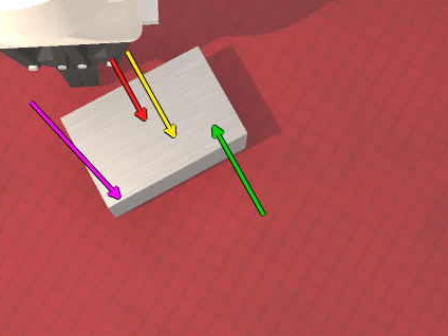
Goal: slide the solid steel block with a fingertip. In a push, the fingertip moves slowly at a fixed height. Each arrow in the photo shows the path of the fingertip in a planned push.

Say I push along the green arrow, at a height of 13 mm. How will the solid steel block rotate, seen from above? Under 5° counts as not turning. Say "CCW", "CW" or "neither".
CCW

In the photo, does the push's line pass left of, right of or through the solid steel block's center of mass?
Right of it

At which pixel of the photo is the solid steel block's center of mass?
(155, 133)

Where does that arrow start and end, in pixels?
From (263, 214) to (214, 127)
